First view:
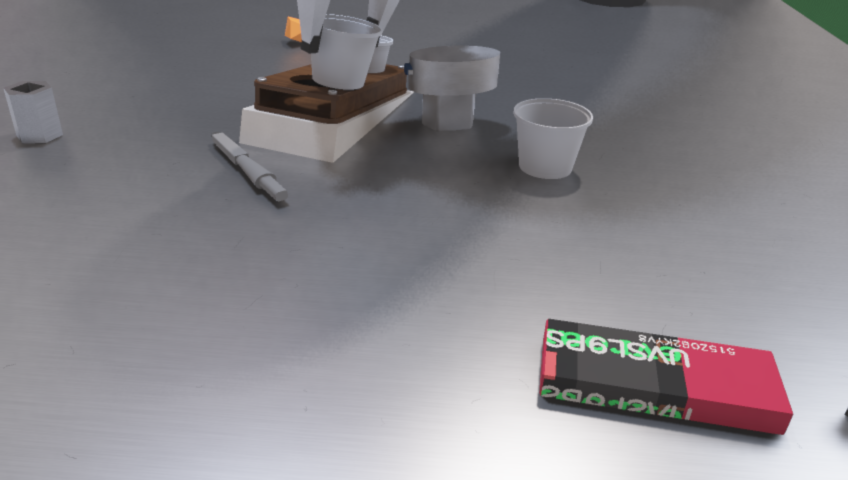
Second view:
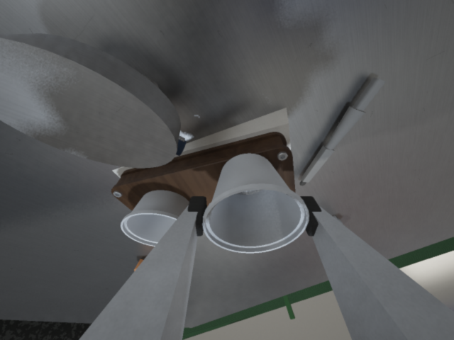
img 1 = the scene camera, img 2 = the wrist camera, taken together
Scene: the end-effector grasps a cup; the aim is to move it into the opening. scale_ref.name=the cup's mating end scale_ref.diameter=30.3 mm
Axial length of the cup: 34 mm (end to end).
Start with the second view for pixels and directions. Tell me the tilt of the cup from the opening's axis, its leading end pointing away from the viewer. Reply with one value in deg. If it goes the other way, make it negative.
6

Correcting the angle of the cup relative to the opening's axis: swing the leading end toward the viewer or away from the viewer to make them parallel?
toward

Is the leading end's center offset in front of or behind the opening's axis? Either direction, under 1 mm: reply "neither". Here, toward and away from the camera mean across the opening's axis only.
in front

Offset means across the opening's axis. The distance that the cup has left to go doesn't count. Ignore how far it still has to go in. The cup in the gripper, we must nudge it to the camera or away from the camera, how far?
Away from the camera, 16 mm.

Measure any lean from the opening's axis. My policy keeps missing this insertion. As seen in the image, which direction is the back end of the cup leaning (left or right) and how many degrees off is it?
Right, 2 degrees

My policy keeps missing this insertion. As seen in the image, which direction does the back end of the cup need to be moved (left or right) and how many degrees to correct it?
Left, 2 degrees

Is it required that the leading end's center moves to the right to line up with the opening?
no

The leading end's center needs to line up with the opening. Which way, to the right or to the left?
left

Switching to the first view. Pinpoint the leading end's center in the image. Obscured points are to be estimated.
[338, 81]

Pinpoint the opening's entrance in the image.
[318, 80]

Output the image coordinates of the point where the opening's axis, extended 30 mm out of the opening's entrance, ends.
[320, 29]

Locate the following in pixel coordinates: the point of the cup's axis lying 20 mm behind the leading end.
[342, 47]

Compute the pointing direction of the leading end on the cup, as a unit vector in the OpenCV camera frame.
[-0.17, 0.87, 0.46]

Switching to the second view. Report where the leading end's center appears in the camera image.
[247, 176]

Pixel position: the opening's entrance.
[245, 190]

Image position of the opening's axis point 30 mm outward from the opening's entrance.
[249, 234]

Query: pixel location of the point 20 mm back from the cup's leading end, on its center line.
[251, 201]

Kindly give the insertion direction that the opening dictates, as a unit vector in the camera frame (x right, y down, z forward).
[0.00, -0.67, 0.74]

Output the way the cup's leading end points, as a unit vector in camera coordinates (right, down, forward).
[-0.02, -0.59, 0.81]

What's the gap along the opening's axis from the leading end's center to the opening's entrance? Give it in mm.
3 mm

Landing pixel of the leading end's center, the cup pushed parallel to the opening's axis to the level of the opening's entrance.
[246, 172]

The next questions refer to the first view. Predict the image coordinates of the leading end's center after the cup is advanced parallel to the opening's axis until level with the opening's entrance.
[337, 85]
